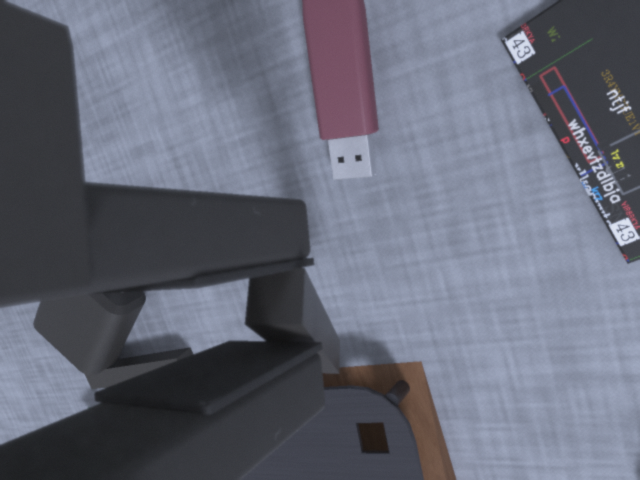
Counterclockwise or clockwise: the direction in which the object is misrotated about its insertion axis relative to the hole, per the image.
clockwise
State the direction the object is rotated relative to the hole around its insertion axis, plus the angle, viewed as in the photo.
clockwise, 6°
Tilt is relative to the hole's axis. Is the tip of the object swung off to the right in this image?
No.
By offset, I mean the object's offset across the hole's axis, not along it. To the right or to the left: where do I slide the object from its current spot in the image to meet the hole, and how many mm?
To the right, 6.3 mm
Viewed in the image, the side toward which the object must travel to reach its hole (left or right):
Right
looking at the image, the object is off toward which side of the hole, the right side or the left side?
the left side
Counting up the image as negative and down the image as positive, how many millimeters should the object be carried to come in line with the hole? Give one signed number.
+30.5 mm
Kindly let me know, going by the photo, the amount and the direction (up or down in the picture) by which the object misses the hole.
Up, 30.5 mm
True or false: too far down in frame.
False
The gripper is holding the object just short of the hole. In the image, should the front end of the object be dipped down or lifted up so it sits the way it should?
up
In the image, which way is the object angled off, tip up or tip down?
Tip down
